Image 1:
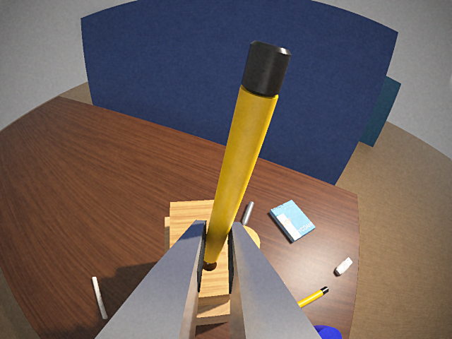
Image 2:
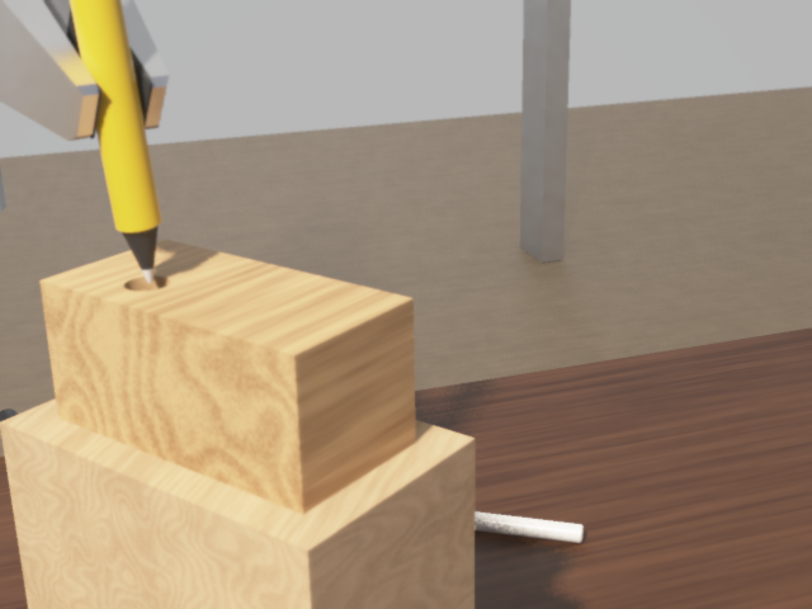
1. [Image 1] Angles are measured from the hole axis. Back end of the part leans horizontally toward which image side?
Right
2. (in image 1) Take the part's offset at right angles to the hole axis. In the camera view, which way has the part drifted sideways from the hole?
To the left
